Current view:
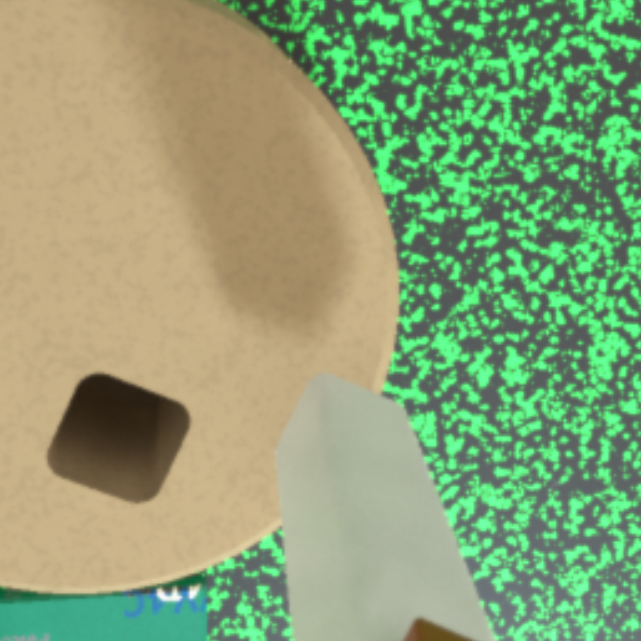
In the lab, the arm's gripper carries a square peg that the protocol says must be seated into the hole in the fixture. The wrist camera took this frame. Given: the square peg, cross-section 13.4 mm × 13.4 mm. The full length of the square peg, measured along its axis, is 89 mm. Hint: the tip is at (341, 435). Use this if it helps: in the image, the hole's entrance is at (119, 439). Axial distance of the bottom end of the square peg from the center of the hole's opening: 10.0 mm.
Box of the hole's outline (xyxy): [38, 365, 198, 510]
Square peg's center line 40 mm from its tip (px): (376, 586)
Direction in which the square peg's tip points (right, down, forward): [-0.14, -0.28, 0.95]
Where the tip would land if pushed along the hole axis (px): (331, 407)
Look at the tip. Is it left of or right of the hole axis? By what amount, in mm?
Right, 27.3 mm
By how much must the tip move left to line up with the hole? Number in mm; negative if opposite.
27.3
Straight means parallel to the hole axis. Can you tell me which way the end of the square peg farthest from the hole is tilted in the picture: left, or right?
Left
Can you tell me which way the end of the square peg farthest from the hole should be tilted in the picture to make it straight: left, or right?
Right
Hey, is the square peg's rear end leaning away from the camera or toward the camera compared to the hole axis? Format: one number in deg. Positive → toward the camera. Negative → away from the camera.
1
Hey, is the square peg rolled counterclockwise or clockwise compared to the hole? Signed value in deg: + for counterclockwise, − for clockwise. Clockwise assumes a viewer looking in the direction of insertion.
0
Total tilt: 3°
